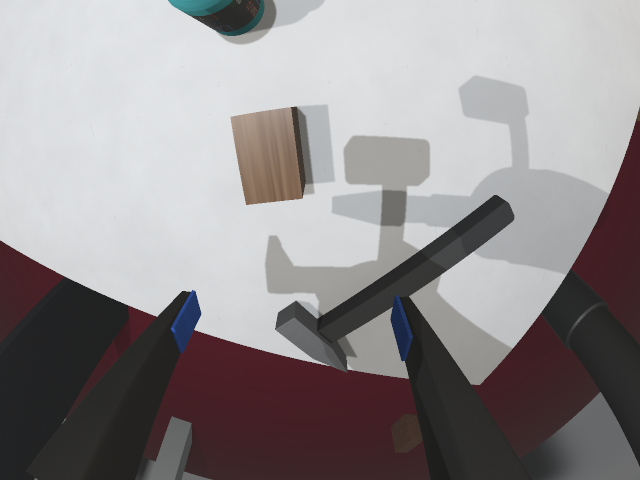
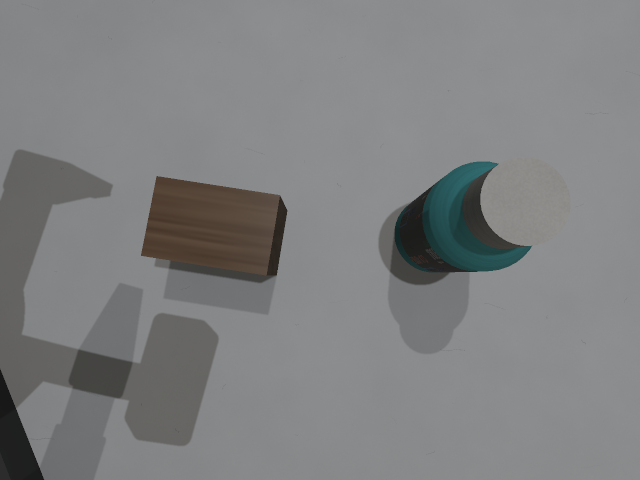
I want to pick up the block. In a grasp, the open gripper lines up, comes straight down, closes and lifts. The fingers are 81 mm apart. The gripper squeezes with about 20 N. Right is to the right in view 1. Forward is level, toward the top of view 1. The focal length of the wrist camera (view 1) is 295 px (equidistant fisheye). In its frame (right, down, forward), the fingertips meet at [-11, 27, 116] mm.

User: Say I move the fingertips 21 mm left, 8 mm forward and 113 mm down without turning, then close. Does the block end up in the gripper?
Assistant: No.

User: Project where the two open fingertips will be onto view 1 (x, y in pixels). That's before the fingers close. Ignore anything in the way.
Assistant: [224, 198] and [331, 198]

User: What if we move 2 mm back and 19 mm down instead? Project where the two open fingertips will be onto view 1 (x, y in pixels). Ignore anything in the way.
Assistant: [212, 280] and [383, 284]

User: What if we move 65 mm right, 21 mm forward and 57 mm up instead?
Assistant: [384, 397] and [615, 347]

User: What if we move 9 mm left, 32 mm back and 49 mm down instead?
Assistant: [223, 294] and [355, 297]

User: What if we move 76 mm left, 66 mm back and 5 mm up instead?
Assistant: [118, 378] and [236, 400]
